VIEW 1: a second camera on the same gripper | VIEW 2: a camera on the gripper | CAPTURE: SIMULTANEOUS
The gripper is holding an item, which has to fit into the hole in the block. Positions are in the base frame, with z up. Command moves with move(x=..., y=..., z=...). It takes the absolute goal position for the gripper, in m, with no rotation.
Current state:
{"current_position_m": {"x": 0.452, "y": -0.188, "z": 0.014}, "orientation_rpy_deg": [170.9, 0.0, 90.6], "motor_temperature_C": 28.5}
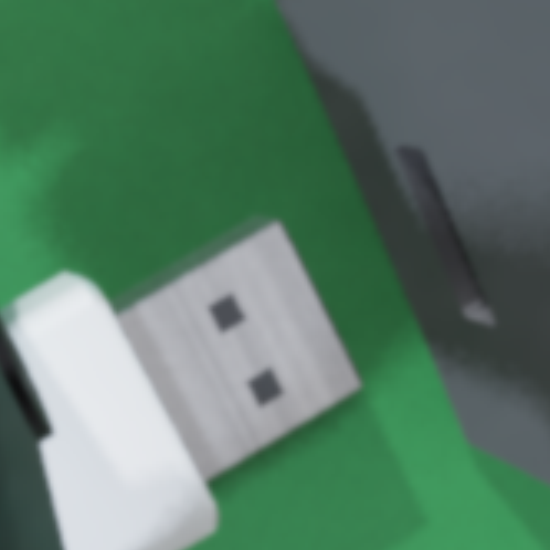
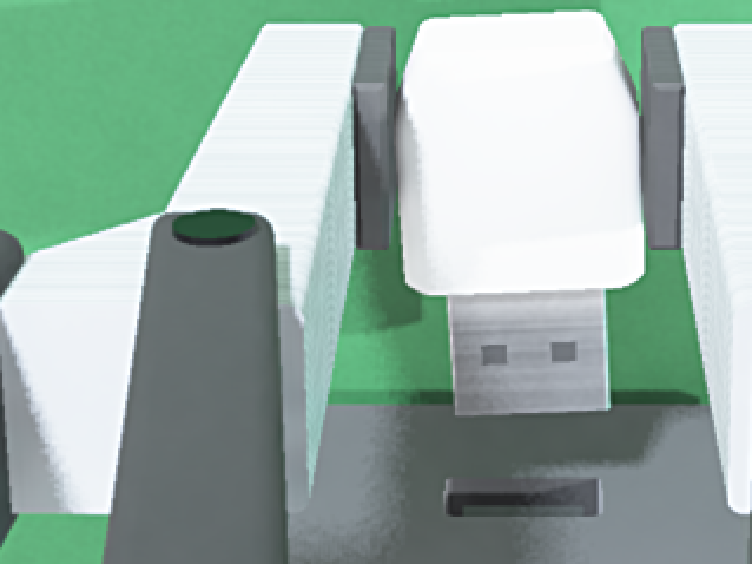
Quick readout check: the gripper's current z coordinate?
0.014
